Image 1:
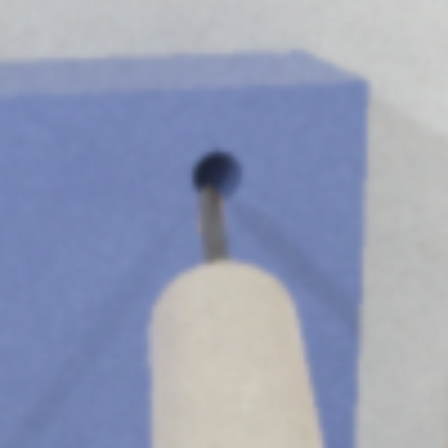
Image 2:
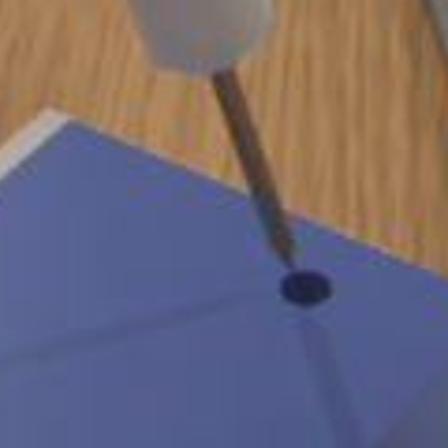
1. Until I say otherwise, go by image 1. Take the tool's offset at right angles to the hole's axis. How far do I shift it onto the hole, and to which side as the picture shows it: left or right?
1.3 mm to the right

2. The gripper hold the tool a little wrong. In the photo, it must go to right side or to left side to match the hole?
Right side

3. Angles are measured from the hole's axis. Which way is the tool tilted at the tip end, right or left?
Right

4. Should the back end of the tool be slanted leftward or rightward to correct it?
It should be slanted rightward.

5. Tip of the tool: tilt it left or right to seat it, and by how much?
Left by 13°

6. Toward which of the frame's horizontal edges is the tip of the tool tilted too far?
Toward the top edge
